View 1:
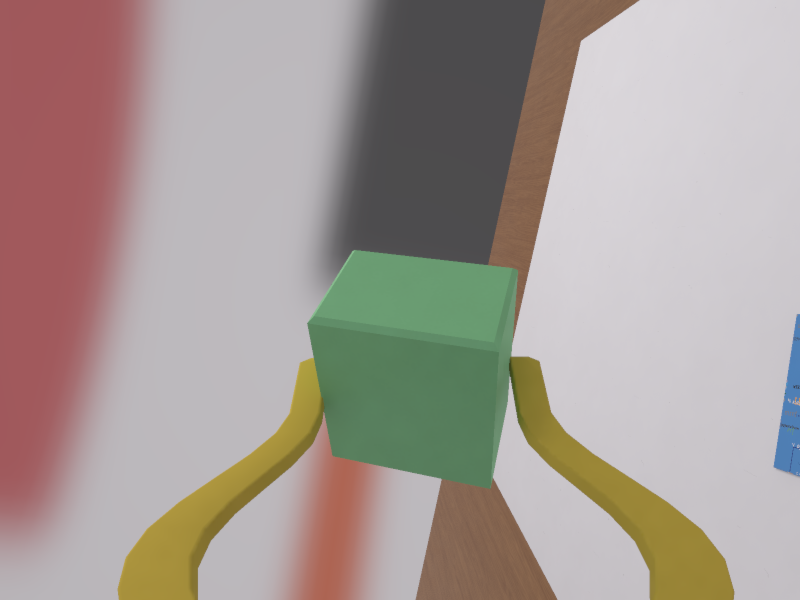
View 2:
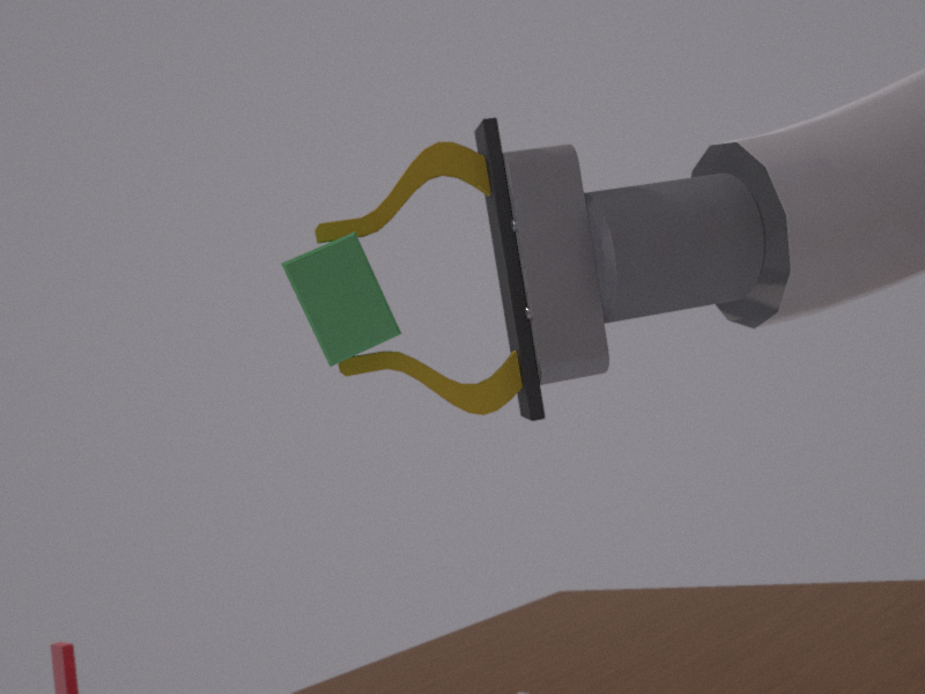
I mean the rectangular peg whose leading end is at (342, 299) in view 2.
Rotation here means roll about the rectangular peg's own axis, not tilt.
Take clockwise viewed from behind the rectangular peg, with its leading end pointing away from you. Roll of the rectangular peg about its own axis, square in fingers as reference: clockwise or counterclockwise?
clockwise
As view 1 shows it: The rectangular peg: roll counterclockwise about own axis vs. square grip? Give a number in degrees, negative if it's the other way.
-15.1
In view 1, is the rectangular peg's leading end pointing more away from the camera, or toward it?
away
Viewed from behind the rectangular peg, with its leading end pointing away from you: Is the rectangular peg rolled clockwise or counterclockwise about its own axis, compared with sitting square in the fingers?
clockwise
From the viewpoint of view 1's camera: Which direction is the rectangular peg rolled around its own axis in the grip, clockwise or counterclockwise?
clockwise
